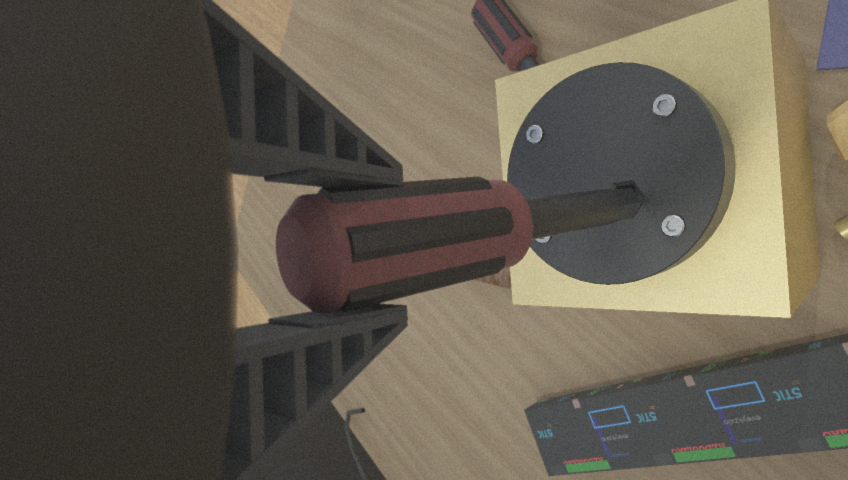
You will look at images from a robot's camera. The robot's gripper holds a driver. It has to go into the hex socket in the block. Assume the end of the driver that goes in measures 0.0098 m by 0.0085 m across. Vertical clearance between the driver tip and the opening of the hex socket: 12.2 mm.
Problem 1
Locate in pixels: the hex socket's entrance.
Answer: (624, 199)

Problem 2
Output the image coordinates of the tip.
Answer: (625, 203)

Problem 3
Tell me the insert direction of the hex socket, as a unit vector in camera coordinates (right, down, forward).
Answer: [0.68, -0.07, 0.73]

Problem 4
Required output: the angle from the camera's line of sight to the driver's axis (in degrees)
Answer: 29 deg

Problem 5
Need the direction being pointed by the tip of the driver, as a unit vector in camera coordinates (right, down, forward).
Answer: [0.78, -0.13, 0.62]

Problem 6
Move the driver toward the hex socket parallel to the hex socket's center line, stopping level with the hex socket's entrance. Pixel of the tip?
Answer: (640, 202)

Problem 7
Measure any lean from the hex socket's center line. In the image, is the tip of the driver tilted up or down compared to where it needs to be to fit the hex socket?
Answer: up

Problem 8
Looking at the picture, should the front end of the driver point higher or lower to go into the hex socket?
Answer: lower

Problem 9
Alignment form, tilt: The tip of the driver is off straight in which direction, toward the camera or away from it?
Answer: The tip is off straight by 8° toward the camera.

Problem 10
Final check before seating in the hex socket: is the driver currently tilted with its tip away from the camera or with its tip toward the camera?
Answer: It is tilted with its tip 8° toward the camera.

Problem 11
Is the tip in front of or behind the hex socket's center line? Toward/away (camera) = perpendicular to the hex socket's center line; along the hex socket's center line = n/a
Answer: In front

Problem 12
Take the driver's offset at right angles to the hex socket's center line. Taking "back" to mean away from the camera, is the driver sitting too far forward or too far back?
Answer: too far forward
